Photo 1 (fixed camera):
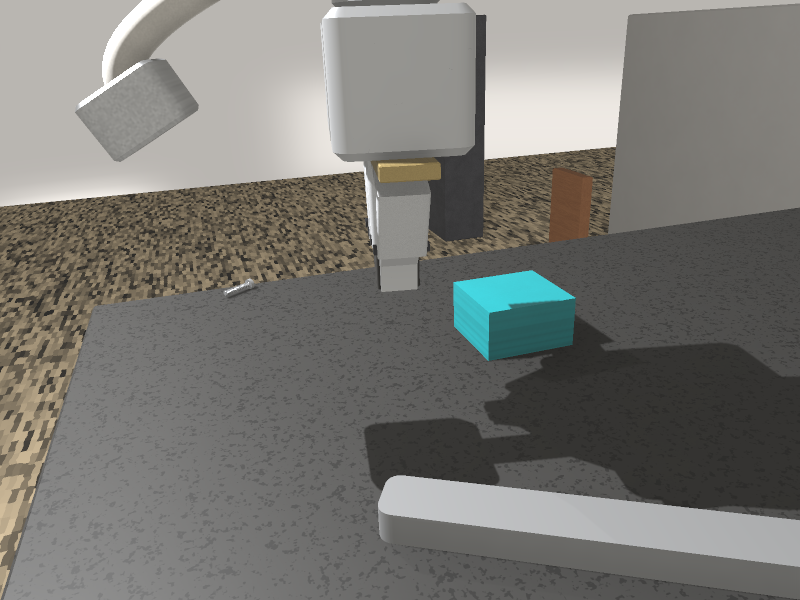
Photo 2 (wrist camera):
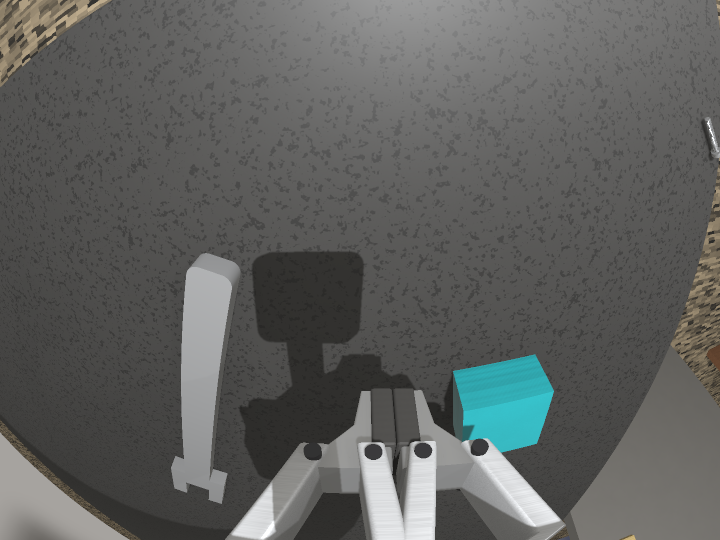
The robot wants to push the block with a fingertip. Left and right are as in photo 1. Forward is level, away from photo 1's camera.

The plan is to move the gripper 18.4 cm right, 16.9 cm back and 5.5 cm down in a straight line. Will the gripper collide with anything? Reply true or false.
false
